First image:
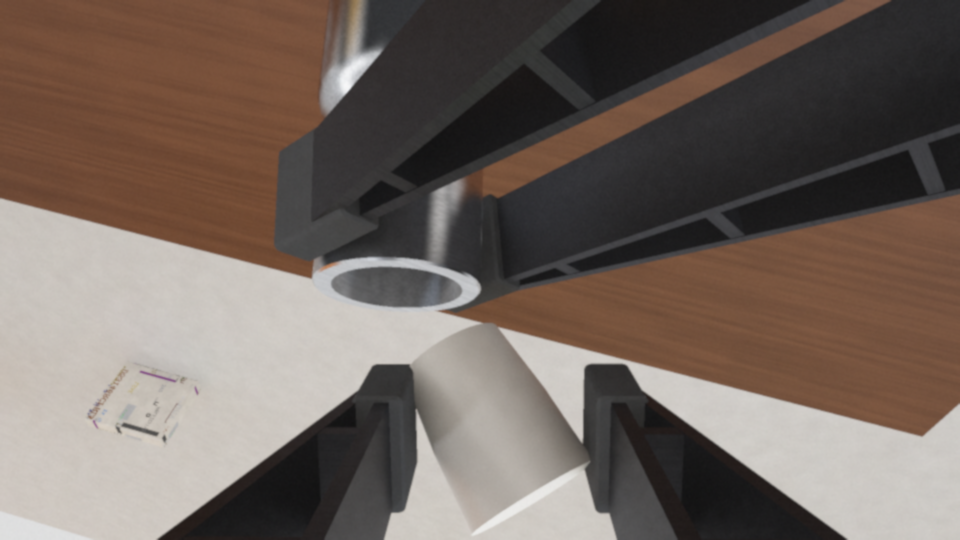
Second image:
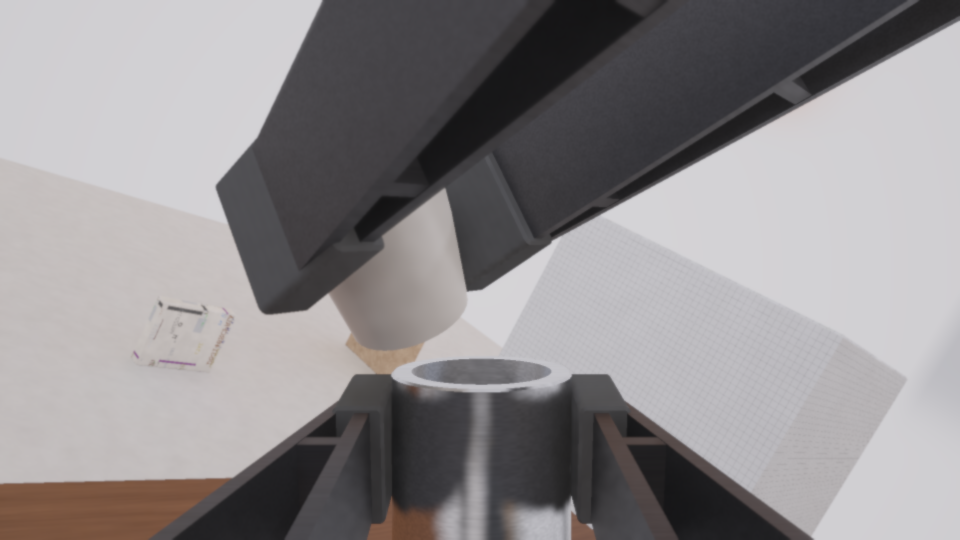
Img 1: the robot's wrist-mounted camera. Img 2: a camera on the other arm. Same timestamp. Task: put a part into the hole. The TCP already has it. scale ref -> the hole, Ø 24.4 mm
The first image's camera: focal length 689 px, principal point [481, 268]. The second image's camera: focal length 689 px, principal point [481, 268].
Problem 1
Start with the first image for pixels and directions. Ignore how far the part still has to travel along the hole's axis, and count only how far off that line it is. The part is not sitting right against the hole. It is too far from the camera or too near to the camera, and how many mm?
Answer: Too far from the camera, by 6.3 mm.
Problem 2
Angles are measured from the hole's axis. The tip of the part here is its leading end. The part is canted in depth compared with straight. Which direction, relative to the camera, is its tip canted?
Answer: Away from the camera
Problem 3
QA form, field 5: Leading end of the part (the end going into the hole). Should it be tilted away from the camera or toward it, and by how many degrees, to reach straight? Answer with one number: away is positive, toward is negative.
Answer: -8°
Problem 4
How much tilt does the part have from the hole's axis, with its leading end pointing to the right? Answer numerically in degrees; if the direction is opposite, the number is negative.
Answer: -30
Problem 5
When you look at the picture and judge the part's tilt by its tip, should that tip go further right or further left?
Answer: The tip should go further right.
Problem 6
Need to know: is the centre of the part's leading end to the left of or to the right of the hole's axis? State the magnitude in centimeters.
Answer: right, 1.09 cm
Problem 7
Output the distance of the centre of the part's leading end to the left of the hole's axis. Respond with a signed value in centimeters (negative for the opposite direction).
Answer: -1.09
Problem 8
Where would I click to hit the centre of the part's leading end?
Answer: [451, 353]
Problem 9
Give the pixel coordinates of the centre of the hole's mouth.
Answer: [397, 289]
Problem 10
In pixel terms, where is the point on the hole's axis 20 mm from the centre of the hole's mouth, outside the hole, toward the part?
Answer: [390, 396]
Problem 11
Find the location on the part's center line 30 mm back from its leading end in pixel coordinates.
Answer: [532, 496]
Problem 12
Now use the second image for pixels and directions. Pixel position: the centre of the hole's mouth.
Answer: [481, 370]
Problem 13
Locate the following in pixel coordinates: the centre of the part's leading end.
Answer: [410, 313]
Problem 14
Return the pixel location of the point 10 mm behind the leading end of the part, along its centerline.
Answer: [391, 263]
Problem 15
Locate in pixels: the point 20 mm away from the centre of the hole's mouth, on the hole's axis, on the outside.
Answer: [481, 255]
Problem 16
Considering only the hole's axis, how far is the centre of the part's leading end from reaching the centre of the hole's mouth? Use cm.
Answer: 1.04 cm
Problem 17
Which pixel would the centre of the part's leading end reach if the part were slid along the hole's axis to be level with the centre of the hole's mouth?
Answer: [410, 374]
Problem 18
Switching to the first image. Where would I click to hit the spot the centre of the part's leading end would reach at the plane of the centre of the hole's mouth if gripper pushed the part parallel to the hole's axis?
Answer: [453, 301]
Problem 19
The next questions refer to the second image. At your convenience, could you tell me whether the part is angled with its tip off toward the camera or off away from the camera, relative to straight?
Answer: Away
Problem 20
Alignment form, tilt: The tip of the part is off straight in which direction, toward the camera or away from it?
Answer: The tip is off straight by 27° away from the camera.
